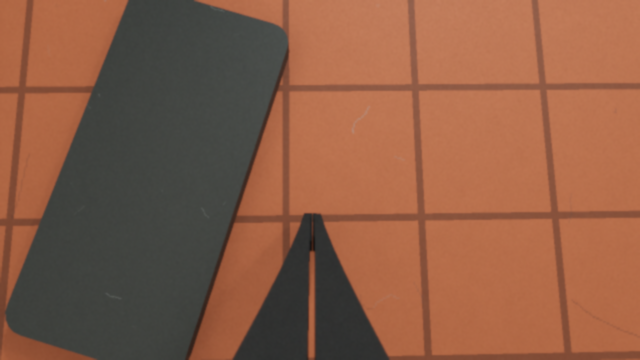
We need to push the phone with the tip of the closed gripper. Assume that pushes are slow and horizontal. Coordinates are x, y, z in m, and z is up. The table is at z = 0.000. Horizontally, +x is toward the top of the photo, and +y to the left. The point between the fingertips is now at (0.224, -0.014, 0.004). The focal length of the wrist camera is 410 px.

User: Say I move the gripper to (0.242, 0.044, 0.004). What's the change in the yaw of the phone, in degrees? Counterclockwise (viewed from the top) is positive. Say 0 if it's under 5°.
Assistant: 0
